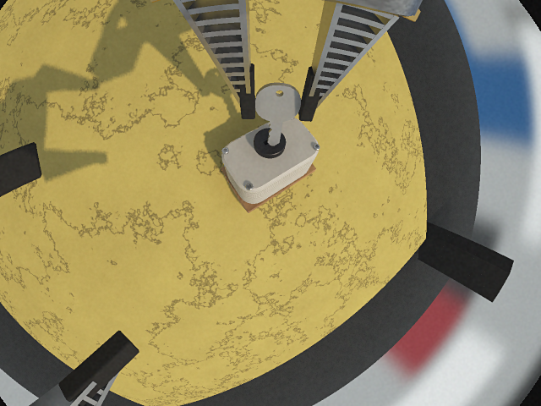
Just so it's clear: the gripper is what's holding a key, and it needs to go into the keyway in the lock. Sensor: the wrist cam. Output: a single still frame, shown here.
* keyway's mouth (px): (269, 140)
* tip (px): (272, 144)
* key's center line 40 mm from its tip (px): (279, 91)
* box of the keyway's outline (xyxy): [263, 136, 276, 145]
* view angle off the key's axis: 45°
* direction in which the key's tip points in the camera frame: [-0.06, 0.46, 0.88]
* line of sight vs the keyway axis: 32°
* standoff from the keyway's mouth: 1 mm
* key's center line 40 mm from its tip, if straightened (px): (278, 103)
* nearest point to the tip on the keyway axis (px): (270, 139)
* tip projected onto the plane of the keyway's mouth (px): (272, 145)

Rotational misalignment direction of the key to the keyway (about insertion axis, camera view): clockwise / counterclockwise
clockwise

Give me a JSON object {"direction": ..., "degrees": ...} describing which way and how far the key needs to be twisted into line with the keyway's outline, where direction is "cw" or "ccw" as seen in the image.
{"direction": "ccw", "degrees": 34}

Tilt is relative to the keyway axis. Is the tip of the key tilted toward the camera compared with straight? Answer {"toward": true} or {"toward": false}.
{"toward": true}

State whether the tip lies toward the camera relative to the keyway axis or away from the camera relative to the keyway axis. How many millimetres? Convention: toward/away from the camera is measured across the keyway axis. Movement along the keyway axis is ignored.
toward, 4 mm

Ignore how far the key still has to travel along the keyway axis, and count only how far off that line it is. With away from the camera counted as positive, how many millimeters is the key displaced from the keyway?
-4 mm
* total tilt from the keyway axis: 14°
